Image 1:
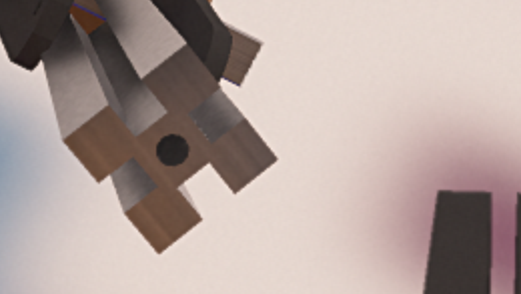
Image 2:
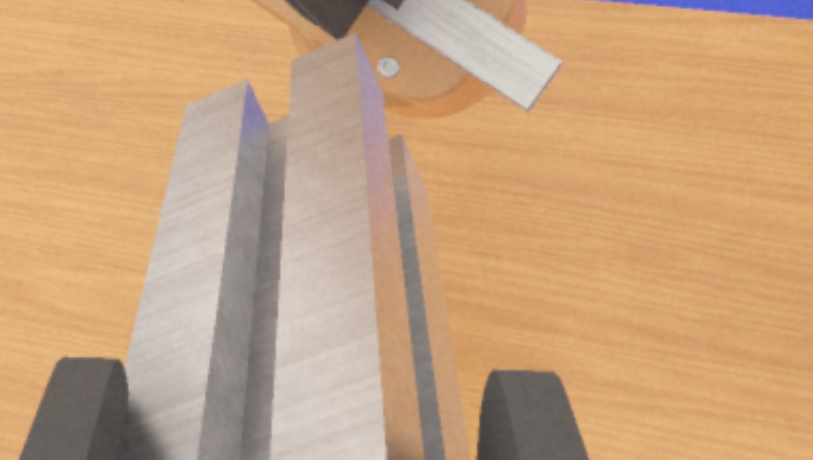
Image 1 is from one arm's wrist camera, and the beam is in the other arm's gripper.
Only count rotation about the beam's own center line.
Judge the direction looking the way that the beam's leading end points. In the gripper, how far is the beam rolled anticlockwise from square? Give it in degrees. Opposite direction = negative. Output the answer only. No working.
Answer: +25
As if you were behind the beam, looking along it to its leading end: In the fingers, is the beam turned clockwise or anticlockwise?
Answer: Anticlockwise
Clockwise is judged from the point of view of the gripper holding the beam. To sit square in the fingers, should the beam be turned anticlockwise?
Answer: No
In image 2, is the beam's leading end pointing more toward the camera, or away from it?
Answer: Away
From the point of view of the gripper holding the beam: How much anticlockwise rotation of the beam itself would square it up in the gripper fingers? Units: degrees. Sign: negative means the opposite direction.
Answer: -25
